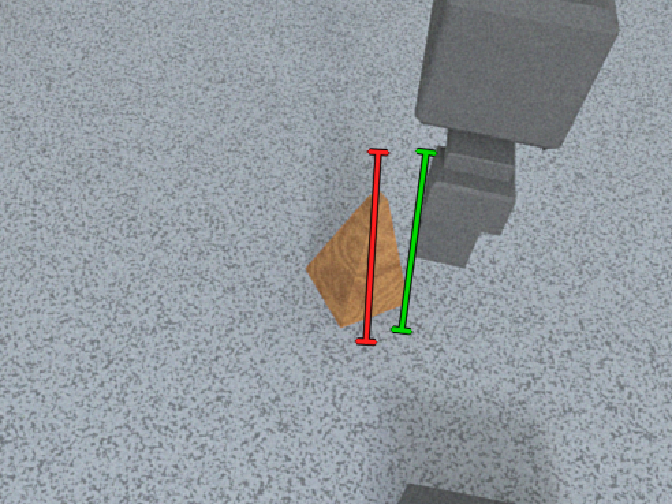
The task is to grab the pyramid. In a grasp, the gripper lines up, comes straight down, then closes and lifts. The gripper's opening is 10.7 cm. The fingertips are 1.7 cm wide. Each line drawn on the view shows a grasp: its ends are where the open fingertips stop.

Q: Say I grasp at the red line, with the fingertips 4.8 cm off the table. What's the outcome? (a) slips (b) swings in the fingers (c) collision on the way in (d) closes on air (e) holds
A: e
